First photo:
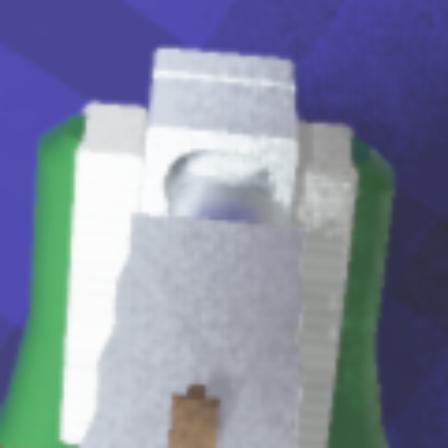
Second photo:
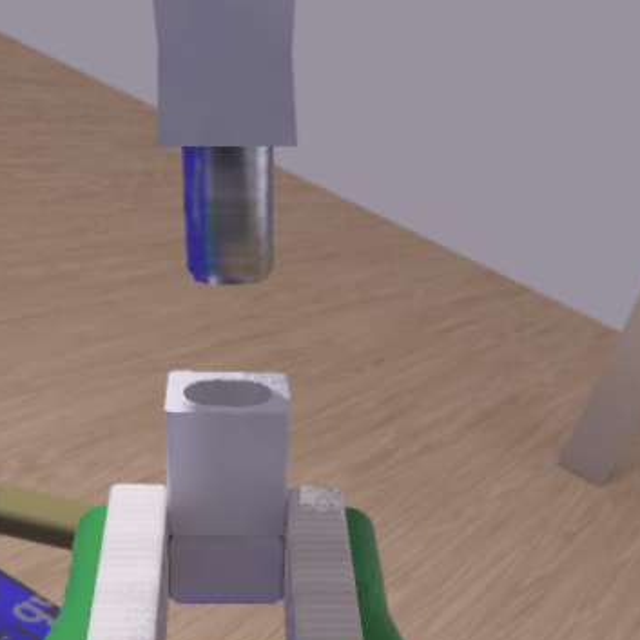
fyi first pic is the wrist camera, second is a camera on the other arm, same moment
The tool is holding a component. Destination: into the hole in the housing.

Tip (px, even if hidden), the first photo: [220, 217]
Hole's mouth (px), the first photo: [218, 190]
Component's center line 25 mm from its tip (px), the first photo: [208, 316]
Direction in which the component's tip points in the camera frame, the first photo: [0.01, -0.44, 0.90]
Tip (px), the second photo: [230, 276]
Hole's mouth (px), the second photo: [228, 391]
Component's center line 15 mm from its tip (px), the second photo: [227, 121]
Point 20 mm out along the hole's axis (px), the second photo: [229, 200]
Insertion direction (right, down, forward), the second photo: [-0.04, 0.86, 0.52]
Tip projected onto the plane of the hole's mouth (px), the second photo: [229, 384]
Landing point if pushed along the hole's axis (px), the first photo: [221, 169]

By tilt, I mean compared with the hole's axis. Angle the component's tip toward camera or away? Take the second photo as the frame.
away

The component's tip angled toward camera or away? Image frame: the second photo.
toward

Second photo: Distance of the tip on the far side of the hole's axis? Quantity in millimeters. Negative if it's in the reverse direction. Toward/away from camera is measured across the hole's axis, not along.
2

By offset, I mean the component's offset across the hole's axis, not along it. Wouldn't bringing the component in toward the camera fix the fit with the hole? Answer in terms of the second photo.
Yes

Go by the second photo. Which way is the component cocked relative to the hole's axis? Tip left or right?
Right

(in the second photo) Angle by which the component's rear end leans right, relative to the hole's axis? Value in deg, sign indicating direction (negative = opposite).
-2
